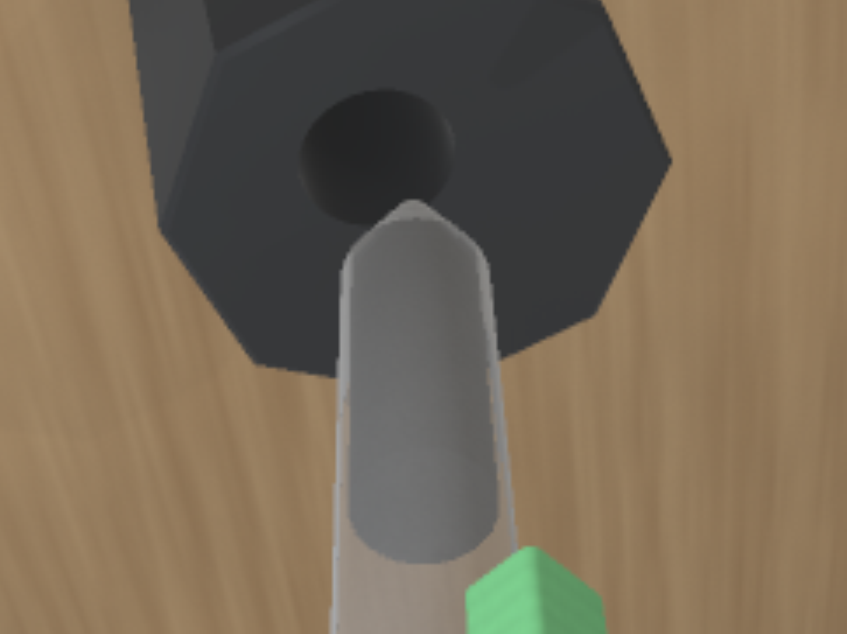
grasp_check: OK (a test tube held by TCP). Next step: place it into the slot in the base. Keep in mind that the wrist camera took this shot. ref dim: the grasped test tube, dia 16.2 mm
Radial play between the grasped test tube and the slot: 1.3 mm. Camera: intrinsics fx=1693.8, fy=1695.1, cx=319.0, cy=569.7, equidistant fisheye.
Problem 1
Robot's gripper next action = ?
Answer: Swing the test tube's tail end 9 deg right and 6 deg to the far side, pivoting on its tip. Move the test tube 1.7 mm left and 3.2 mm to the near side. Then slide it straight in.
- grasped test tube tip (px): (412,215)
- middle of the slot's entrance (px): (377,159)
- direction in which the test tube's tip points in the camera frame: [0.02, -0.67, 0.74]
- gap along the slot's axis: 8.8 mm
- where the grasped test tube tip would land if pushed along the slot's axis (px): (398,175)
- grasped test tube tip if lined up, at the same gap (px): (390,198)
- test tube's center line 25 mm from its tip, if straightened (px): (458,343)
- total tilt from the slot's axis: 10 deg
